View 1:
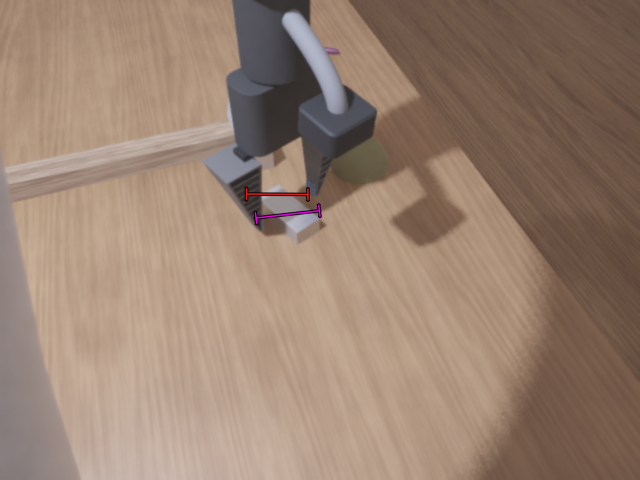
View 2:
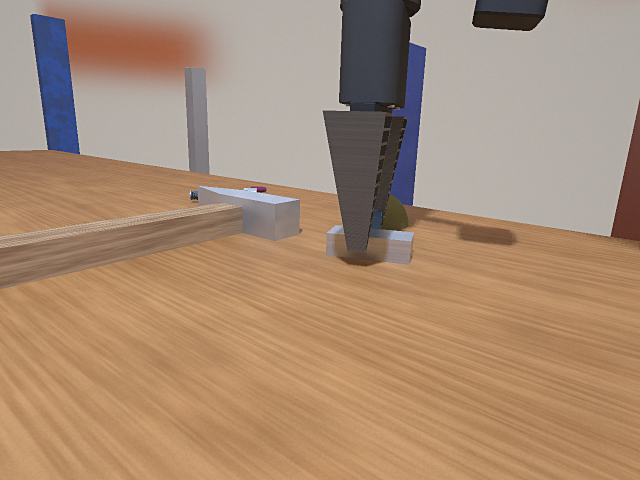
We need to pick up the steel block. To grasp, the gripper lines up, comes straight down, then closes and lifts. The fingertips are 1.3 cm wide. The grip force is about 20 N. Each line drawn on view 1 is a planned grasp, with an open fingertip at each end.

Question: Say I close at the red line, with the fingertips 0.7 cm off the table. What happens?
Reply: It slips out as the fingers close.
